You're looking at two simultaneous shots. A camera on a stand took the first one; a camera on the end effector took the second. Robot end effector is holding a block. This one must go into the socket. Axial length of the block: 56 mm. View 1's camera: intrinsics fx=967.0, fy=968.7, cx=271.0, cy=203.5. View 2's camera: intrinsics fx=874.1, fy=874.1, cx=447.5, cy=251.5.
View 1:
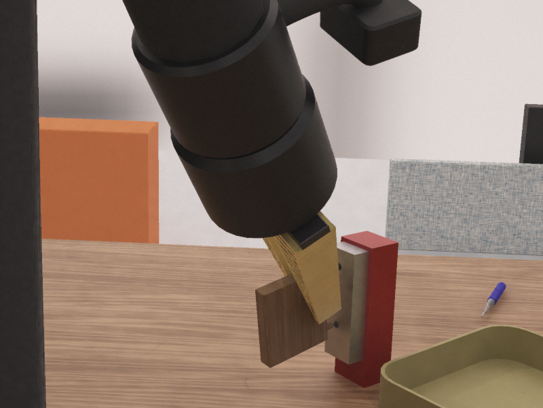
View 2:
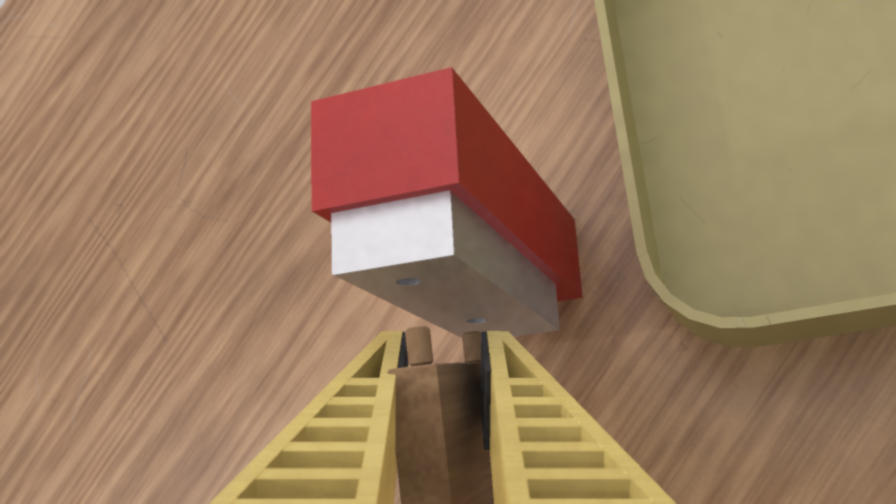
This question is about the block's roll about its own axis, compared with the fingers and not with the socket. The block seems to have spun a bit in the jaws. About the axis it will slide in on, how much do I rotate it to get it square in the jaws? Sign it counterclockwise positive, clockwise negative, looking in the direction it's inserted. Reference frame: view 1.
-17°
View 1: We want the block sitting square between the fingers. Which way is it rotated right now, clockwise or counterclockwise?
Right now it's rotated counterclockwise, by 17°.
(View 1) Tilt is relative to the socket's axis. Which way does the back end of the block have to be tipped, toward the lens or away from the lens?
Toward the lens
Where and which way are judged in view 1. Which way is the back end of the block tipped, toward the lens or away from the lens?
Away from the lens
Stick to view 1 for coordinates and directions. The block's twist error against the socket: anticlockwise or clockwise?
The twist error is clockwise.
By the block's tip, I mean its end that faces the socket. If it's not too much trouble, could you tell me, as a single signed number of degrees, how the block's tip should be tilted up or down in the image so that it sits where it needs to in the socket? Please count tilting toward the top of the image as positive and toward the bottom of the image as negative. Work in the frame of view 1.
-9°
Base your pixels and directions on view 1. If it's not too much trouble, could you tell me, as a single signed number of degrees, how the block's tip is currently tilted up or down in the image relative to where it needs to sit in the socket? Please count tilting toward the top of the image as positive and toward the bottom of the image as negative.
+9°
